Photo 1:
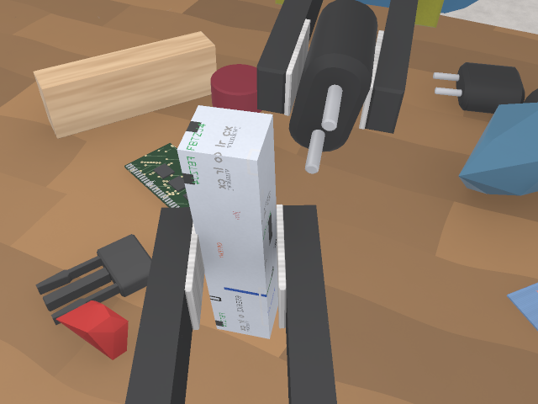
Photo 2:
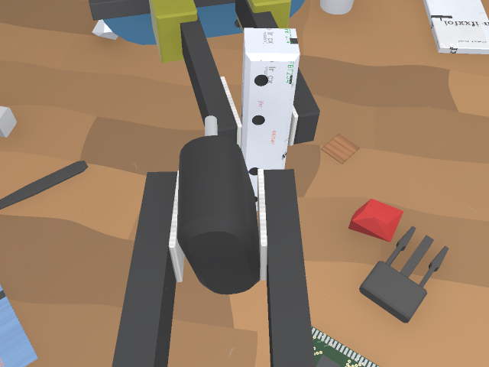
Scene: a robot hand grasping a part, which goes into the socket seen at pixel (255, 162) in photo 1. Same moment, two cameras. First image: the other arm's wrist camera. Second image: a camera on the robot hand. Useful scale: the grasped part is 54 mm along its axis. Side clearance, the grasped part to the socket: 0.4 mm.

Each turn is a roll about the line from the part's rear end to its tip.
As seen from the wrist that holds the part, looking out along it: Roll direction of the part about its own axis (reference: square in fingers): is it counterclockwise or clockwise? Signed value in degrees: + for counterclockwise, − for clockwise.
+11
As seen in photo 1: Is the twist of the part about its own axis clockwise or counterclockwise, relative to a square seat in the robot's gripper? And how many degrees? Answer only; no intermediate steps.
11° clockwise
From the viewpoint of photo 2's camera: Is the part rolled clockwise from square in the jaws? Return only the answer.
no
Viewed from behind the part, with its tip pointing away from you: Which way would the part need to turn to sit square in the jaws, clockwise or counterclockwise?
clockwise
